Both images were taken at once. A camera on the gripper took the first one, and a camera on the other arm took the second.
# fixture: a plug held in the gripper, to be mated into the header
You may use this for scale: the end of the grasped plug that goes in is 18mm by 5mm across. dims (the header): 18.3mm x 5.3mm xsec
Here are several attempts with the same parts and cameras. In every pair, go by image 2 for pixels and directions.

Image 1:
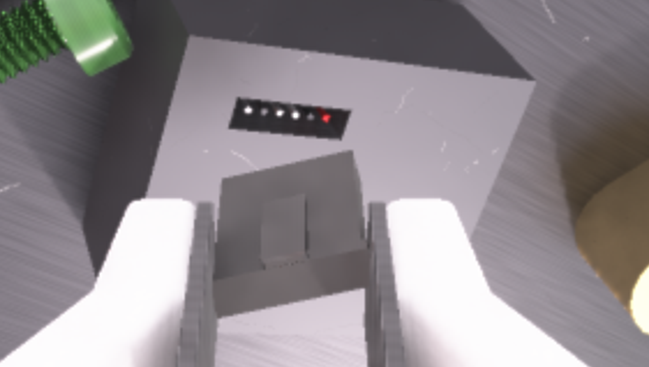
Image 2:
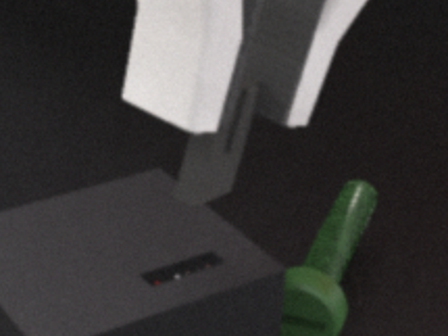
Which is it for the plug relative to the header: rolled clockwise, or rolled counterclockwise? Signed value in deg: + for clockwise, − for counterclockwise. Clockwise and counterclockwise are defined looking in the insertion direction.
-31
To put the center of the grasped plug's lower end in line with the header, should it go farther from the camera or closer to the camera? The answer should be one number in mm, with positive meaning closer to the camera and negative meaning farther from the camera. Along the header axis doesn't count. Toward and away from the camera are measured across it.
3.2
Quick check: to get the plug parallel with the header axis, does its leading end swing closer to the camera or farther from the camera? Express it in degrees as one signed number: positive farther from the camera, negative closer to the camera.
11
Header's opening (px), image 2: (182, 268)

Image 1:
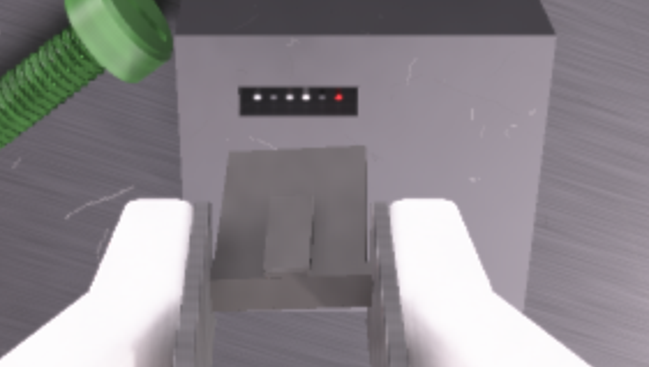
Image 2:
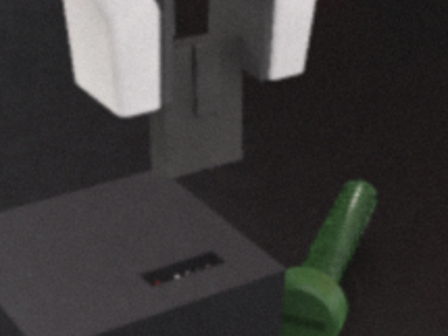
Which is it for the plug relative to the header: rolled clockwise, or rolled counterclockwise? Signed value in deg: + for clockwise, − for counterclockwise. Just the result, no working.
-6
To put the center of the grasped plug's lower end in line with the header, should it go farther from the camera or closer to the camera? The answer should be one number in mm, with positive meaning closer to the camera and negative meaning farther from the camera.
-3.6
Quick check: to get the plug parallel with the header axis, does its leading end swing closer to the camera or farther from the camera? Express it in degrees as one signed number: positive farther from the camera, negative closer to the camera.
10
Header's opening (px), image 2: (182, 268)

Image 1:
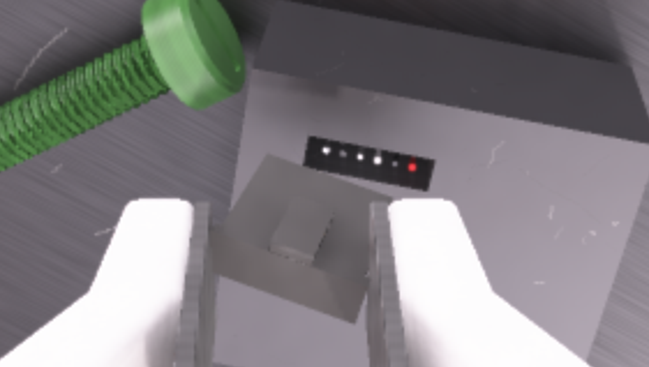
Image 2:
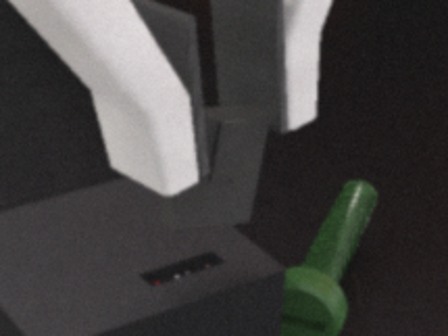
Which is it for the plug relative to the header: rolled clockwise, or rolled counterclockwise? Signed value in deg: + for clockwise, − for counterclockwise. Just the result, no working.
6
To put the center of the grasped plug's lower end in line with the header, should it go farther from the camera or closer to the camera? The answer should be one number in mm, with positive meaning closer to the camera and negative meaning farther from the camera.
2.9
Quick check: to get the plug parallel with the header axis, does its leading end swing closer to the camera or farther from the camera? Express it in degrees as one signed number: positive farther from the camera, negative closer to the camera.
3
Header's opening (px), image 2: (182, 268)

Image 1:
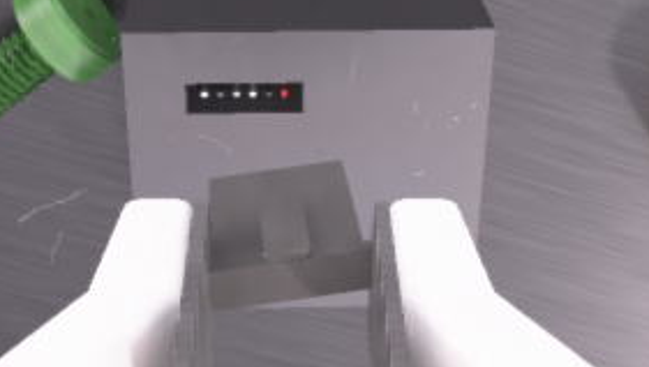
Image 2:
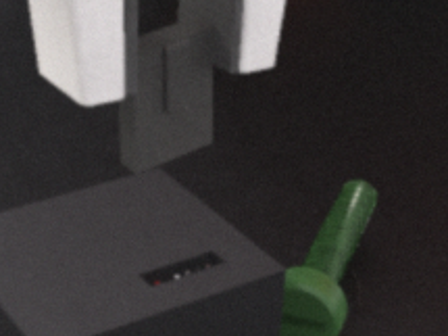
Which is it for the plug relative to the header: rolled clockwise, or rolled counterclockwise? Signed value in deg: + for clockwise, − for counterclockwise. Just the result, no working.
-7
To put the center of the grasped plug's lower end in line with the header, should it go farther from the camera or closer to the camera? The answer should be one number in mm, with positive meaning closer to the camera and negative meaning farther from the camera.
-3.1
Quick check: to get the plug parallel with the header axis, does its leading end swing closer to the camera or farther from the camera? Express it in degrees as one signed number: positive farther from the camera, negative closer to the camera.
-3
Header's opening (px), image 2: (182, 268)

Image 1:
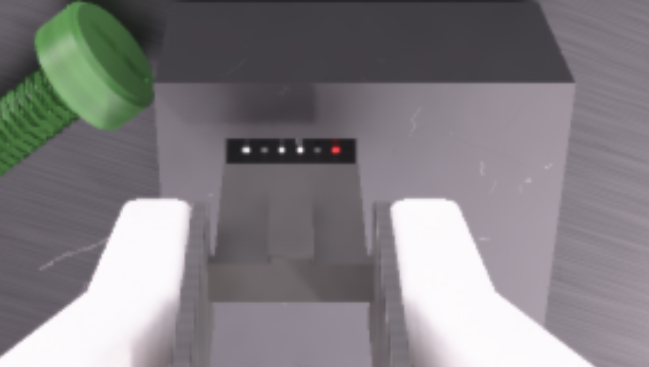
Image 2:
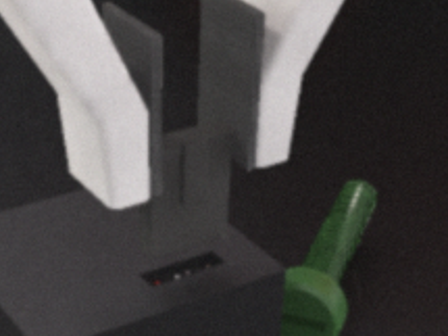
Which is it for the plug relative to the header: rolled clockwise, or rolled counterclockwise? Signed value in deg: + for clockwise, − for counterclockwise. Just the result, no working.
0
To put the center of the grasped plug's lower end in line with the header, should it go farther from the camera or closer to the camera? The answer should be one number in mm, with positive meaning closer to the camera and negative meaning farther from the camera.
0.0
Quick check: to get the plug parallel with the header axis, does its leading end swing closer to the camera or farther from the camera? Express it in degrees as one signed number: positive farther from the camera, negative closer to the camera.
0
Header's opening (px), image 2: (182, 268)
